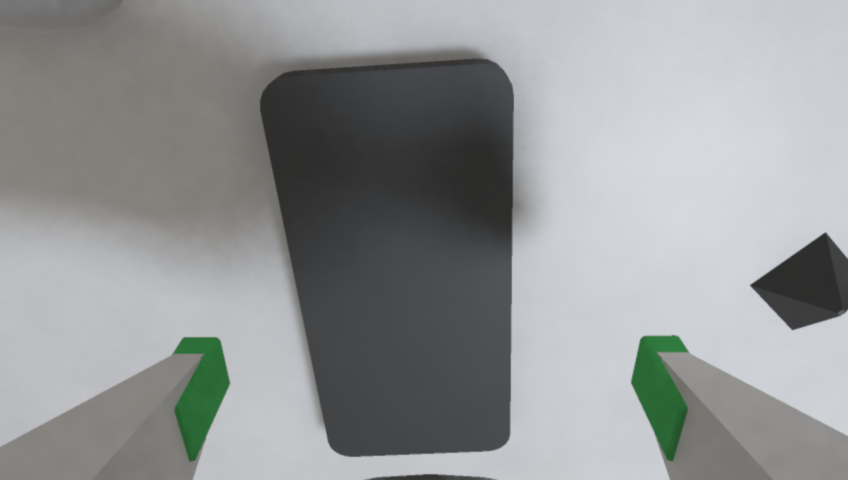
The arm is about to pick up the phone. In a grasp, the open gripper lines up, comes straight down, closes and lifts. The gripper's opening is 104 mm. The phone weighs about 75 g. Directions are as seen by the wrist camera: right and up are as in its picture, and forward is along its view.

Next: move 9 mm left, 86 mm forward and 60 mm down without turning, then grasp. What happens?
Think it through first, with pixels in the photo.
Open fingertips: [279, 460] and [532, 460]
Their height above the table: 5 mm
Way in: clear.
The fingers overlap it by 4 mm from their tips.
They only catch its edge, so the first finger pushes it aside.
Answer: A finger catches its edge, and pushes it aside.
